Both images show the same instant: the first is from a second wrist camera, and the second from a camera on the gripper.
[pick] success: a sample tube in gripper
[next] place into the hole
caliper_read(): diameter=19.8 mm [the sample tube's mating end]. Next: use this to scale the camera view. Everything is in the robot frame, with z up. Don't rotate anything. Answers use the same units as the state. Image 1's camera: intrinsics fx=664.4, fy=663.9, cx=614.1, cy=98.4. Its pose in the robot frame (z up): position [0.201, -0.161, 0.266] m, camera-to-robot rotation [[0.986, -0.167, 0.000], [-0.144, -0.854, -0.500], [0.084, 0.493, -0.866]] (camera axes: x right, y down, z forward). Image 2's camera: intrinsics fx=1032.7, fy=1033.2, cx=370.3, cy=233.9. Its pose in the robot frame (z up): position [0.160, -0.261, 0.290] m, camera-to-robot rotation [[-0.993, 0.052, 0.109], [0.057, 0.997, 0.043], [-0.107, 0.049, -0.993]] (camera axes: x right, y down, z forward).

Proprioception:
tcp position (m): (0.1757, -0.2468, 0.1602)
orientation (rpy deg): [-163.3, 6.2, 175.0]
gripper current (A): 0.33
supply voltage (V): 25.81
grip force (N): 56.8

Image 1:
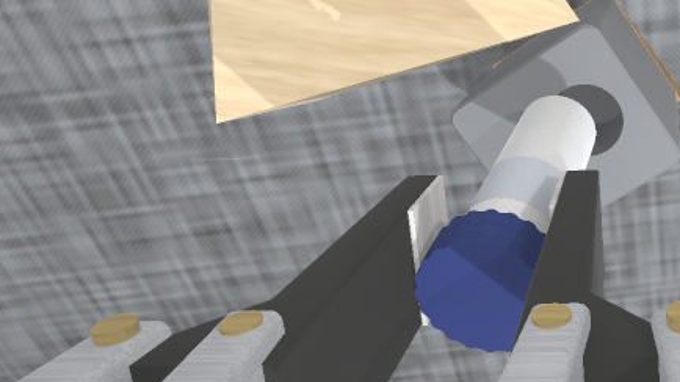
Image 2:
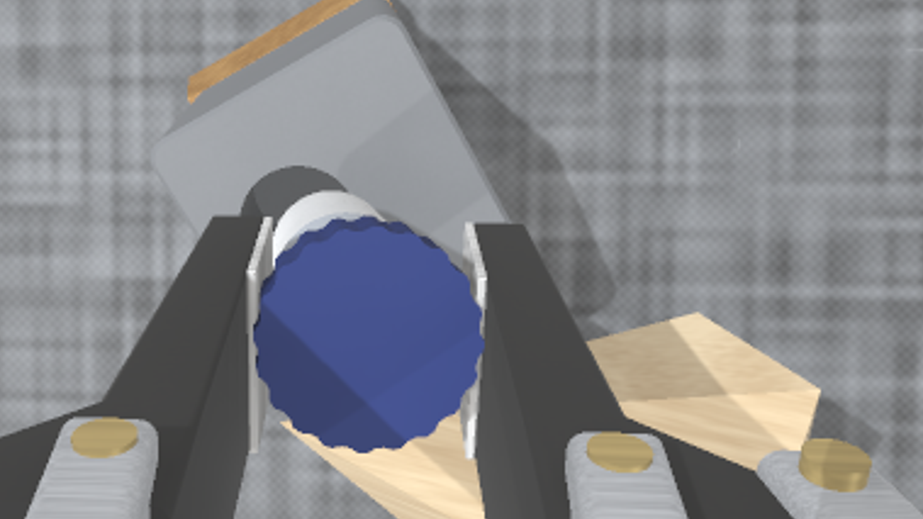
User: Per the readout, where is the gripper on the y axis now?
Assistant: -0.2468
